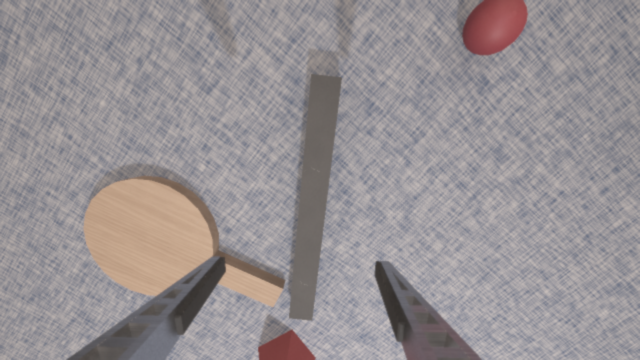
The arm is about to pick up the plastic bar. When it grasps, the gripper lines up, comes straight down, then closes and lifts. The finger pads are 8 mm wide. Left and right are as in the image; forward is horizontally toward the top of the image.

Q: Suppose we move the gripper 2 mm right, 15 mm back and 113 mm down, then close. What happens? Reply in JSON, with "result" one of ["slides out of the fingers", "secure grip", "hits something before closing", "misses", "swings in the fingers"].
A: {"result": "secure grip"}

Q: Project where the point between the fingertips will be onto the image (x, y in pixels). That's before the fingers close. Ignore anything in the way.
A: (314, 209)

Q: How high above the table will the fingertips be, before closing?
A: 7 mm

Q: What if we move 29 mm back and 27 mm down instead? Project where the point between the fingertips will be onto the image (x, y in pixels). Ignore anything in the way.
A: (305, 280)

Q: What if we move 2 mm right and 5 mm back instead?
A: (304, 275)

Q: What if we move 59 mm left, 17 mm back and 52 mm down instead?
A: (226, 241)
